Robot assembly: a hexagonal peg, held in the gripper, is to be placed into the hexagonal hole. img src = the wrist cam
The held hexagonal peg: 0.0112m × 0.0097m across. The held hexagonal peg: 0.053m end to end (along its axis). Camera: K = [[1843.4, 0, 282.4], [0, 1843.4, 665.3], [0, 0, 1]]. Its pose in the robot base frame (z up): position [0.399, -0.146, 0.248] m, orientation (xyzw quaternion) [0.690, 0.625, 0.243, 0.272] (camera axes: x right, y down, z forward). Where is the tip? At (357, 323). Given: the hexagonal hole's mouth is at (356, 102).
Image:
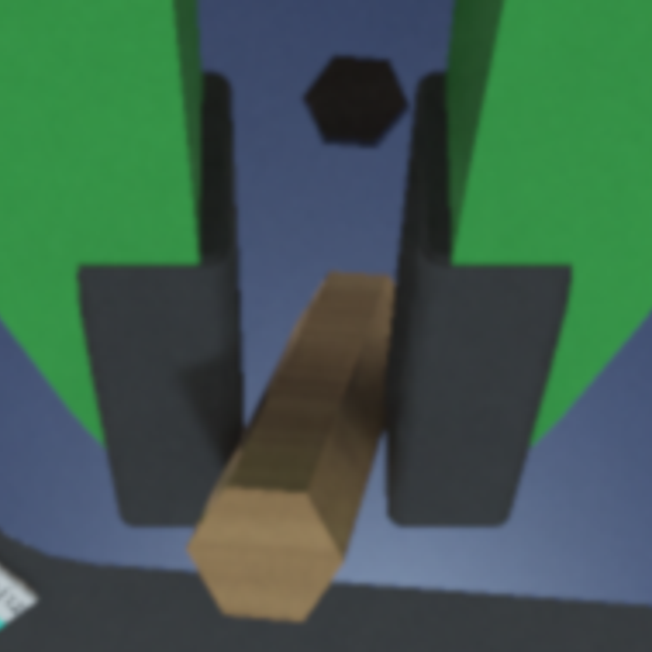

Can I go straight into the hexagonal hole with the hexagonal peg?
No. Swing the hexagonal peg's rear end 8° right and 15° to the far side, pivoting on its tip. Twist it 5° clockwise, as seen from its rear end. Move the hexagonal peg 1.1 mm right and 4.4 mm to the near side. Then push it straight in.
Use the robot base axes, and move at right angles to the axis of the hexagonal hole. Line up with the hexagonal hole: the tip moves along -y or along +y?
+y
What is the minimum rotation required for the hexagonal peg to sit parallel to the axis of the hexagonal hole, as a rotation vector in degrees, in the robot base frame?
[-7, 15, 0]
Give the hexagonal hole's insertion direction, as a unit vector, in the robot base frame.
[0.00, 0.00, -1.00]
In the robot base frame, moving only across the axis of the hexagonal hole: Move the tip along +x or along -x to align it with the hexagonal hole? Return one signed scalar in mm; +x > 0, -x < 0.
-4.4
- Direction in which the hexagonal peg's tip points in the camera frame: [0.16, -0.46, 0.87]
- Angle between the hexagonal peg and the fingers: 48°
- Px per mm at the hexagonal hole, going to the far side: 8.7
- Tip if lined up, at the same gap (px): (366, 281)
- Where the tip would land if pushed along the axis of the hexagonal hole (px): (348, 140)
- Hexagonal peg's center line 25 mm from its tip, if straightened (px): (364, 482)
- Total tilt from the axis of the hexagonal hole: 17°
